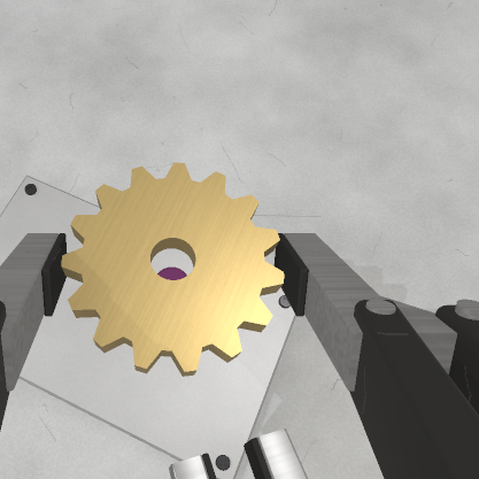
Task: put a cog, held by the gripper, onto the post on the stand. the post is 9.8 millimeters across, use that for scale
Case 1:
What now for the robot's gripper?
It's lined up and straight, so guide it straight on.
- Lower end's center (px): [171, 268]
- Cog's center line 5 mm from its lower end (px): [172, 261]
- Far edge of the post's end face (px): [173, 268]
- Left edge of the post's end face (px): [156, 281]
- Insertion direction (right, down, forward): [0.00, 0.40, 0.92]
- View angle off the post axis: 18°
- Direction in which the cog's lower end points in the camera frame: [-0.01, 0.40, 0.92]
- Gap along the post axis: 11.6 mm
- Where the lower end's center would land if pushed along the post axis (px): [170, 283]
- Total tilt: 0°
